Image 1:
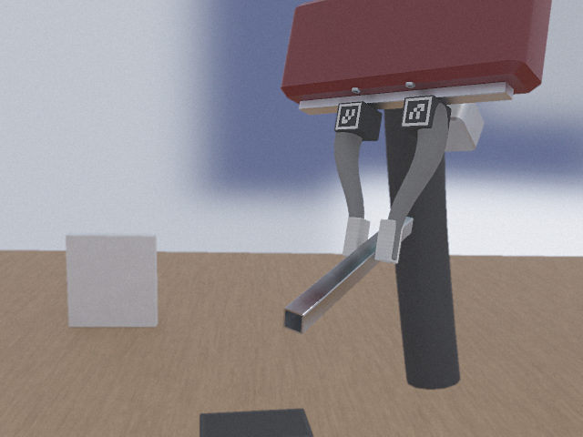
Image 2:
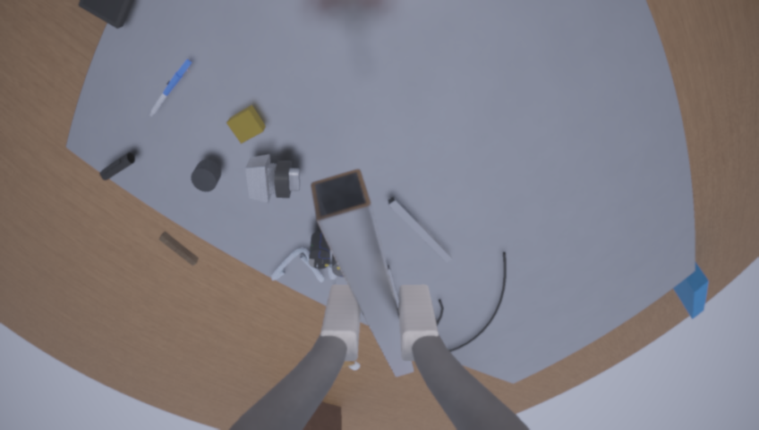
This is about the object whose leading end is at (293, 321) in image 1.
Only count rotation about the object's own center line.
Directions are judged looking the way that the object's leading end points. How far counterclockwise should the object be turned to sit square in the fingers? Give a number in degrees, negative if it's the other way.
-14
